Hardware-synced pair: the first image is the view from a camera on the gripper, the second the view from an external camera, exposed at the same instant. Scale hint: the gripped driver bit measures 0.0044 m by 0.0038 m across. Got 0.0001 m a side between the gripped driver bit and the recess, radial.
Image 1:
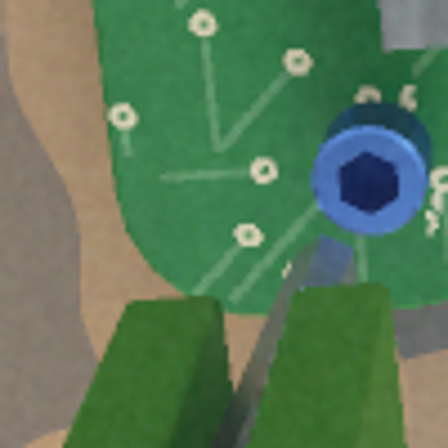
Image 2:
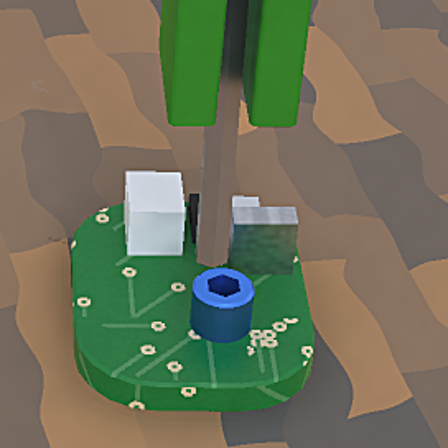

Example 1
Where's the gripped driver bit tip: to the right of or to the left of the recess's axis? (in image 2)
Left
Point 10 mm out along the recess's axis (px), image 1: (353, 233)
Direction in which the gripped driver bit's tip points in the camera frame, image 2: [-0.02, 0.86, 0.51]
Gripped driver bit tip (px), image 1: (327, 264)
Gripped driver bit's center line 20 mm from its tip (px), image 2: (221, 122)
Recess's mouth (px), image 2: (223, 285)
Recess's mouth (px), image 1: (368, 183)
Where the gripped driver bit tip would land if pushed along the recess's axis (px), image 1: (338, 229)
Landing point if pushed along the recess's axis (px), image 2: (207, 301)
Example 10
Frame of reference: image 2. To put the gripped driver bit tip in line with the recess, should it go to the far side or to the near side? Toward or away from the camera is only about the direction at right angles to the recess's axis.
Far side
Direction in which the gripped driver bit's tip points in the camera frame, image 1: [-0.03, -0.17, 0.99]
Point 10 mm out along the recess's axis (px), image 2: (229, 223)
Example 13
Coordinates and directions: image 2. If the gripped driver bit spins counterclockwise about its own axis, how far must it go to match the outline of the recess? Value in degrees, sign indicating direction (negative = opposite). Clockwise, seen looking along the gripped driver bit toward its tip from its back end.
0
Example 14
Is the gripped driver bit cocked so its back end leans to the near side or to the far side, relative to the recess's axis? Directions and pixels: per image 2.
Far side
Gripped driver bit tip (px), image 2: (211, 259)
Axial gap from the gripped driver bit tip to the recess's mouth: 0.68 cm
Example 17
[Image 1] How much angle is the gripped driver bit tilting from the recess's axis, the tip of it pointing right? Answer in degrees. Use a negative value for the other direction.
1
